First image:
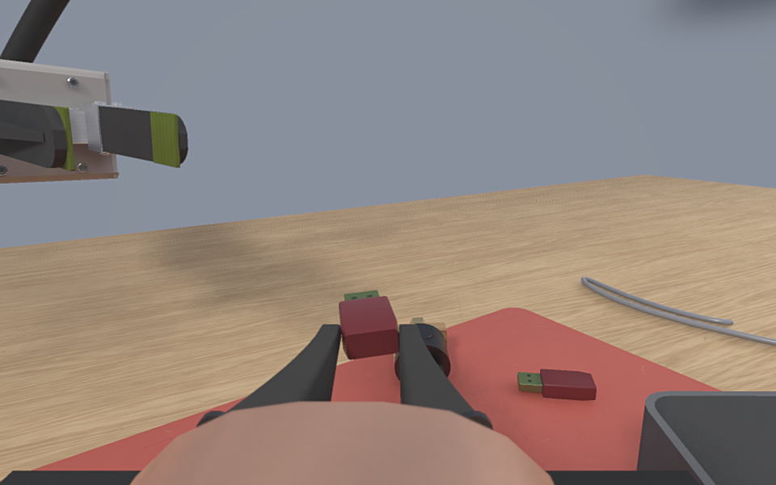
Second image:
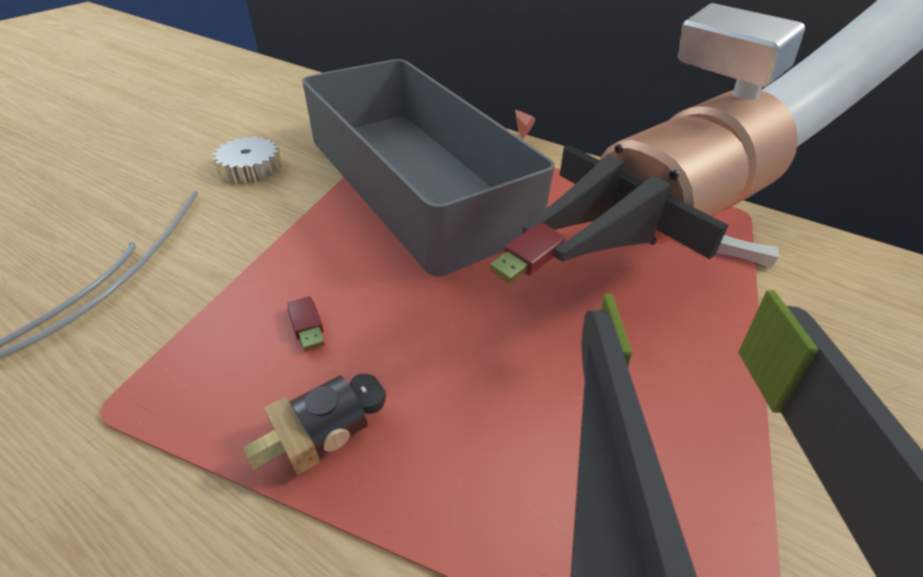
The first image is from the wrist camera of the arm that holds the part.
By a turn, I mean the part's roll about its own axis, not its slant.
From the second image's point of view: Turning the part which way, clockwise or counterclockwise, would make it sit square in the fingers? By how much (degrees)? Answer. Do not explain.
4.8° counterclockwise

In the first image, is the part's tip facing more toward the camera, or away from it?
Away

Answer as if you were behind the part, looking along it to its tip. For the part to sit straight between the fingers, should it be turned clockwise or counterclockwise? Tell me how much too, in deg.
4.8° clockwise
